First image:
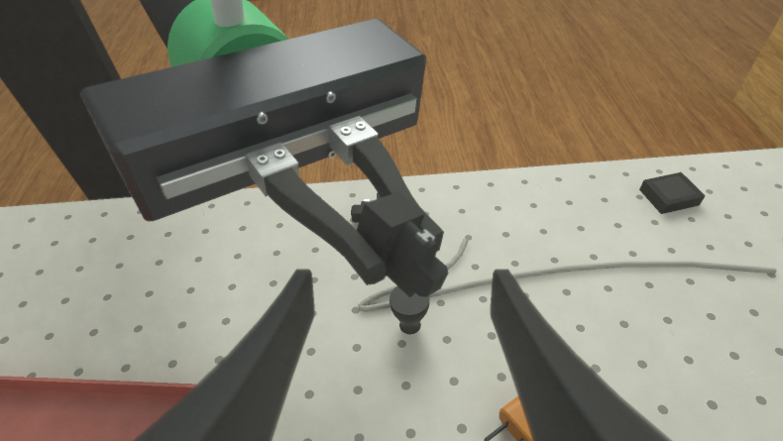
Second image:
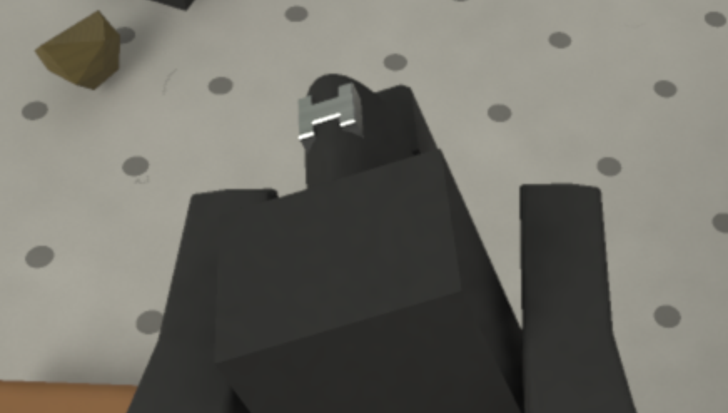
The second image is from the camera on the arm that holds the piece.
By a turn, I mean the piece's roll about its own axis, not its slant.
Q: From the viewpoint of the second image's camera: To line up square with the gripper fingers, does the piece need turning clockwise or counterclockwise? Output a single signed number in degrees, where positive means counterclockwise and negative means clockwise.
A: -14.9
